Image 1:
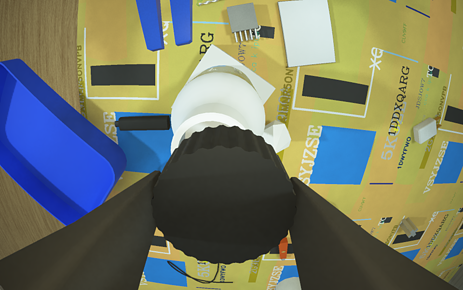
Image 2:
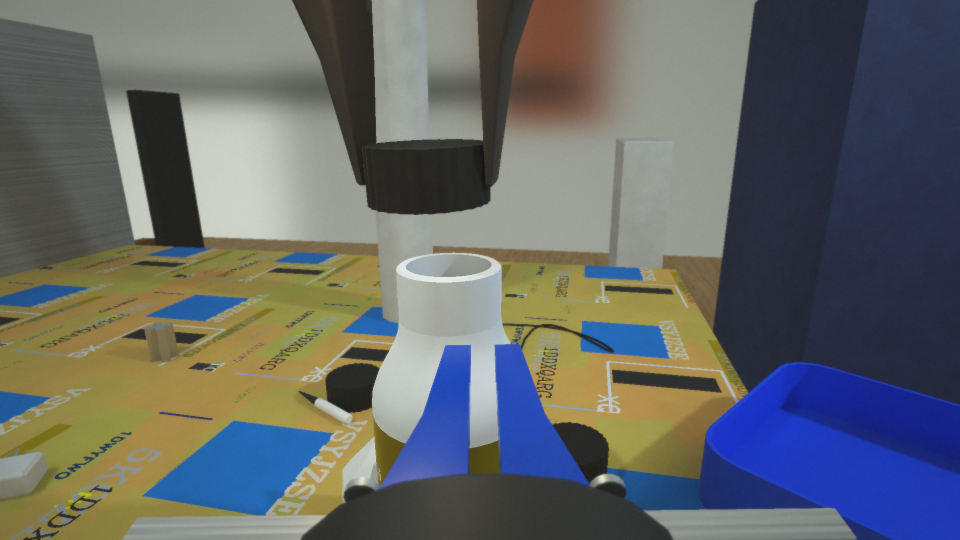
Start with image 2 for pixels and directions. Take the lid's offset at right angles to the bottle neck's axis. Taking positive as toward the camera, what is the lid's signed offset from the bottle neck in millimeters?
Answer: -2.1 mm

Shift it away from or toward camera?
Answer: Toward

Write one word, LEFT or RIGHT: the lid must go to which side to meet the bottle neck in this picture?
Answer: RIGHT

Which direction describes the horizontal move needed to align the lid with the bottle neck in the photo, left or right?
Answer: Right

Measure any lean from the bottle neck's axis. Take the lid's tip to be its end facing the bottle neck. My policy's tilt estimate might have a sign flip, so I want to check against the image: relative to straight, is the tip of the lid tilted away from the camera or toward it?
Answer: The tip is tilted away from the camera.
